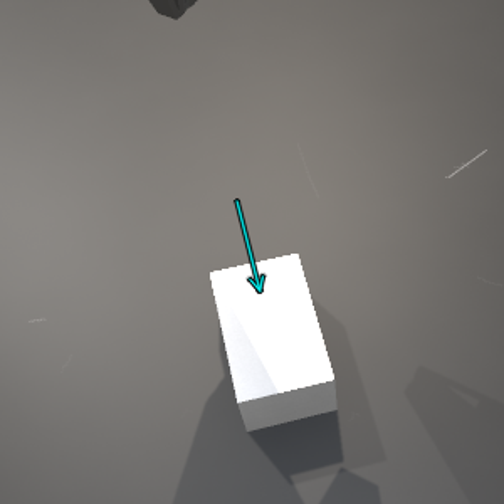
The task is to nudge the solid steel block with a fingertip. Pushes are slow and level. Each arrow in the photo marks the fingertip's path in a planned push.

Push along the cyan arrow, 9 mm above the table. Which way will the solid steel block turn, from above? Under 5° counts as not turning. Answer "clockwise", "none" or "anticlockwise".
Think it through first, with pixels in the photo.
The push goes from (237, 200) to (259, 290).
In the photo, it goes mostly down.
The center of mass is at (272, 340).
The push's line passes through the center of mass.
Pushing down, through the center of mass, slides it with almost no turn.
Answer: none
